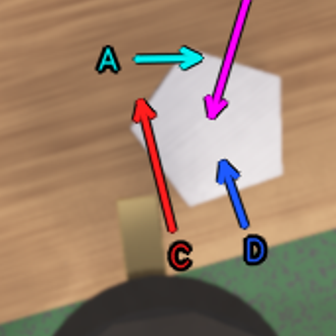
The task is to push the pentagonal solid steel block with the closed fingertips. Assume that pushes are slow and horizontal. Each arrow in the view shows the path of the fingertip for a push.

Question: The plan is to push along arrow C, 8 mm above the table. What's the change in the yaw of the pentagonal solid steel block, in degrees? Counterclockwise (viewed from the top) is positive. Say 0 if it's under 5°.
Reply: -19
